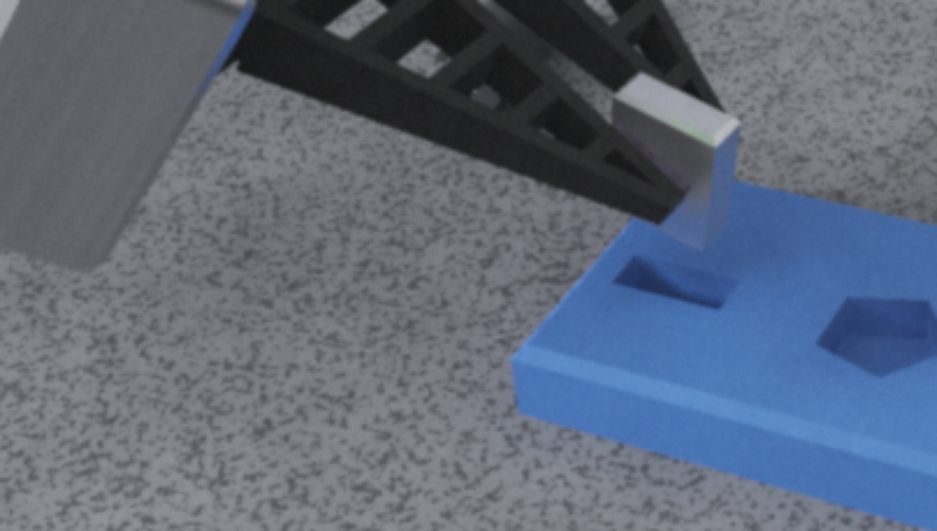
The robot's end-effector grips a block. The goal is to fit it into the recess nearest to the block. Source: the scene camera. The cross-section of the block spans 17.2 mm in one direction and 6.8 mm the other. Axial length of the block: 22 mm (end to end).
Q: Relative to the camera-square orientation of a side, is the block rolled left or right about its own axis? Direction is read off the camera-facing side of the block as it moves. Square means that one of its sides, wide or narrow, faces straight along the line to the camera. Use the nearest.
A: left
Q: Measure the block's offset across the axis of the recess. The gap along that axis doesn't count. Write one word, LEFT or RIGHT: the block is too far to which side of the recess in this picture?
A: LEFT
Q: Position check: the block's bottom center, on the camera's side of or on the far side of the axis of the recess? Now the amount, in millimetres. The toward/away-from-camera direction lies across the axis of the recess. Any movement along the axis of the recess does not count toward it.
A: 0.6 mm to the camera's side
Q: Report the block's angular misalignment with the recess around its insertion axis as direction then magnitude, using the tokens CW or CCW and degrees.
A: CW 7
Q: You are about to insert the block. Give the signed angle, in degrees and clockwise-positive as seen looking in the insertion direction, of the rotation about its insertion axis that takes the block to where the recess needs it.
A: -7°
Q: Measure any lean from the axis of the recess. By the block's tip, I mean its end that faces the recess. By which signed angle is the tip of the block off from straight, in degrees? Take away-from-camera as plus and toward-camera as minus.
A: +9°
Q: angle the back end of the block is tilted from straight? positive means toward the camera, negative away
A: +9°
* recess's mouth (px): (676, 281)
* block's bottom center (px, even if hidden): (666, 219)
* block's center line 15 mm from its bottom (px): (673, 142)
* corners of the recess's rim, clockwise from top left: (635, 254), (742, 280), (719, 310), (611, 282)
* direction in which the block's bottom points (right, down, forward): [-0.10, 0.63, 0.77]
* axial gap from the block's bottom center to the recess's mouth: 12.0 mm
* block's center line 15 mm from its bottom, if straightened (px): (659, 132)
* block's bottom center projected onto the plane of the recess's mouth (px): (671, 284)
